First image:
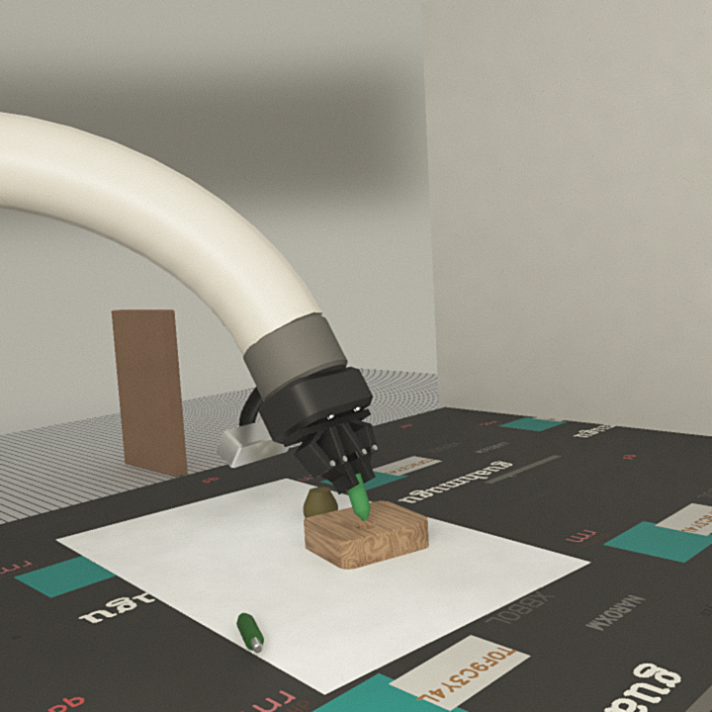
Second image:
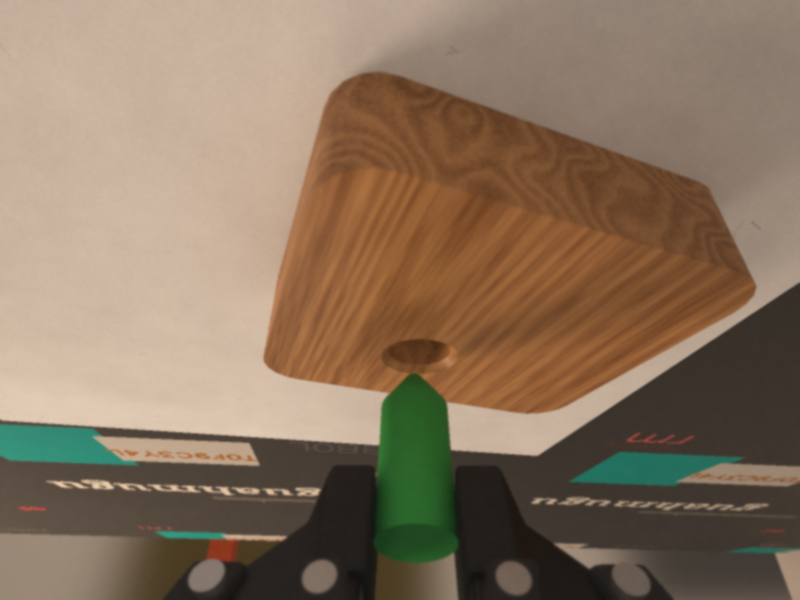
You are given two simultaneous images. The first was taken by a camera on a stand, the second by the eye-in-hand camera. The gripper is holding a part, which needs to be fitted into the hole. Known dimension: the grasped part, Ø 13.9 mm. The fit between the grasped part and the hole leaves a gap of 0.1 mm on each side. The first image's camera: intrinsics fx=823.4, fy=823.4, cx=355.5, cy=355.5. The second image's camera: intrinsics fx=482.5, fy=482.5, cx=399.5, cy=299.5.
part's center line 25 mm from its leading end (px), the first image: [356, 489]
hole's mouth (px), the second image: [419, 357]
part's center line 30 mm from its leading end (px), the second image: [415, 508]
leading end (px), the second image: [414, 378]
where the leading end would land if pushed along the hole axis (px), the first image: [365, 526]
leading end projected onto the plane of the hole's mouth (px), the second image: [413, 359]
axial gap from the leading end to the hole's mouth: 5 mm
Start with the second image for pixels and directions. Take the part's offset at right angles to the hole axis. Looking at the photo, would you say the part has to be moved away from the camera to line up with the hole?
No
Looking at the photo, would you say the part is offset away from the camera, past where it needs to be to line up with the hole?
Yes
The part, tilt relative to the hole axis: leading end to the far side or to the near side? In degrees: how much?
far side, 18 degrees
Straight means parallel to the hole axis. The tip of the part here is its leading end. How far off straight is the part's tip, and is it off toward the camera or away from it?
18°, away from the camera
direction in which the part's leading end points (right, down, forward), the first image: [0.30, 0.95, -0.07]
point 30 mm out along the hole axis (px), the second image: [421, 498]
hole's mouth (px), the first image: [365, 525]
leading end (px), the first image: [365, 520]
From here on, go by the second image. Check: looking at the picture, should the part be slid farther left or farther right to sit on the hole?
Farther right
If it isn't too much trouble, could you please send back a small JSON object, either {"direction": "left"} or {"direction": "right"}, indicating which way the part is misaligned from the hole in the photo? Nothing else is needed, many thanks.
{"direction": "left"}
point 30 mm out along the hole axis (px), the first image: [363, 488]
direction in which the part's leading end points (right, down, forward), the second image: [0.01, -0.62, 0.78]
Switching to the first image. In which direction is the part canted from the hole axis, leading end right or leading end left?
right
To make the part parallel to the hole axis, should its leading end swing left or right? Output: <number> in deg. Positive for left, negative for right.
14
